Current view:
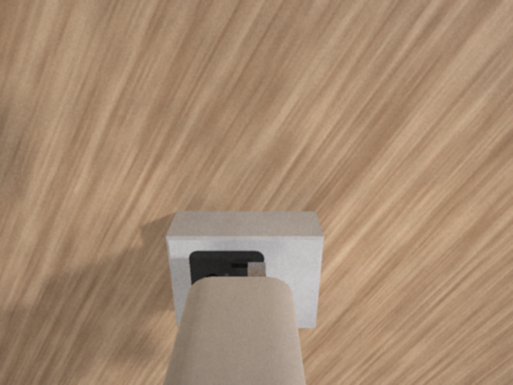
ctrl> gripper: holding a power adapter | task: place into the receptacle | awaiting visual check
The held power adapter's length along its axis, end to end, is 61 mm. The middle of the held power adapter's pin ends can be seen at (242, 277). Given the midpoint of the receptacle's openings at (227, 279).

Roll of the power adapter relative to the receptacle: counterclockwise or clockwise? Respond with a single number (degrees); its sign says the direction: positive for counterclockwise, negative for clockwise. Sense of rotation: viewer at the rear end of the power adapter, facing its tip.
0

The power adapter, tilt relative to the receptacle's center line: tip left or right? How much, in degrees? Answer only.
0°

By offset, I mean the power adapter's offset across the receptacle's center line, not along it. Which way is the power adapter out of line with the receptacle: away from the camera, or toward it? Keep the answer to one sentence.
It is out of line toward the camera.

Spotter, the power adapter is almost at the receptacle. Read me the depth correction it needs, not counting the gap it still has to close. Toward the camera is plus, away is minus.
-5.2 mm

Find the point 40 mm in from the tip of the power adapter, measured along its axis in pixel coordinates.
(237, 370)

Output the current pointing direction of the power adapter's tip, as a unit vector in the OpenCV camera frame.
[0.00, -0.40, 0.92]

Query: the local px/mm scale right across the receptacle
2.6

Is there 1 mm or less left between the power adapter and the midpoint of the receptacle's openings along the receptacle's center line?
No

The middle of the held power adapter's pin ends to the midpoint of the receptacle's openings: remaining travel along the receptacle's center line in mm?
5.3 mm

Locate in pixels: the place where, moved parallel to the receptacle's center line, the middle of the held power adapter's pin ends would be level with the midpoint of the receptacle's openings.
(243, 269)

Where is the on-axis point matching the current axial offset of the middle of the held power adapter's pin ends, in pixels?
(226, 287)

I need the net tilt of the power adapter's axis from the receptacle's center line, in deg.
1°
